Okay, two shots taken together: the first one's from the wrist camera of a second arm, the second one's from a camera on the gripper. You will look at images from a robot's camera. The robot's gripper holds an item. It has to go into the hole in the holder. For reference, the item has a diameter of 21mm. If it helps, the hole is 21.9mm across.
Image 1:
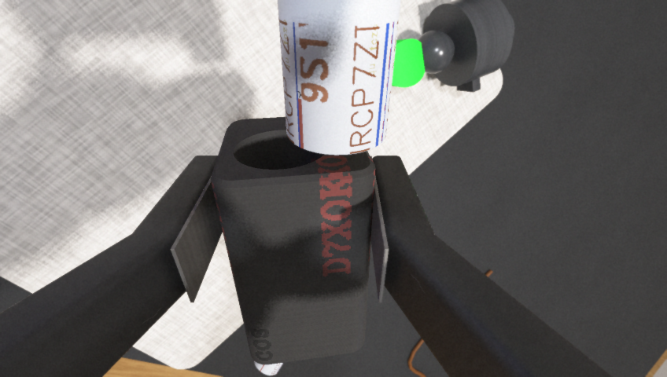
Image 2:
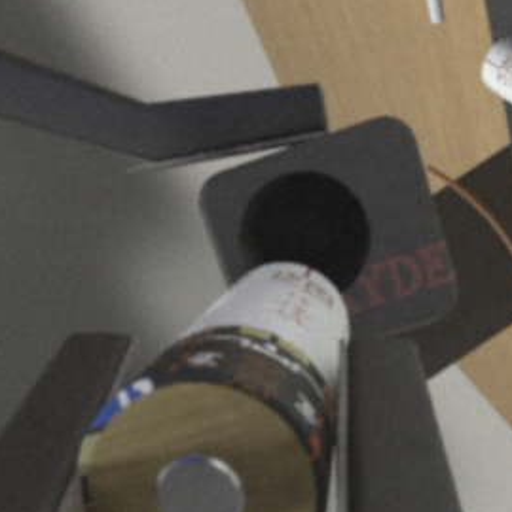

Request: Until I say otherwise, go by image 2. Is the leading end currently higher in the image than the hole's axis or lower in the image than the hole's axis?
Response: Lower
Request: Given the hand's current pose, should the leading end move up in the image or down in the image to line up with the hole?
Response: Up
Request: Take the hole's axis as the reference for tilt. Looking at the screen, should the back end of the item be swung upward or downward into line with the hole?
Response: upward
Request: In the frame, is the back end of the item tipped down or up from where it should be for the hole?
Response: down
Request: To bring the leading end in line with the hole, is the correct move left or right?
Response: Right
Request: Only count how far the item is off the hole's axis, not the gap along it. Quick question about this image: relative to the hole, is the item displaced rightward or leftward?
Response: It's displaced leftward.
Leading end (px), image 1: (336, 132)
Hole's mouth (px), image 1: (281, 147)
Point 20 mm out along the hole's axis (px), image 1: (272, 58)
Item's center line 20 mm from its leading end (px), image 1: (338, 30)
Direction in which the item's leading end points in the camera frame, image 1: [-0.01, 0.83, 0.56]
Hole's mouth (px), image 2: (305, 239)
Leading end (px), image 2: (284, 327)
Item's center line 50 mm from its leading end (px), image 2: (237, 420)
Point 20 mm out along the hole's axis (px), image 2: (300, 248)
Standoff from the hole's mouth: 5.9 mm
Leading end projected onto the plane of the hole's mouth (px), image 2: (286, 321)
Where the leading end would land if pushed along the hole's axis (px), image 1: (336, 157)
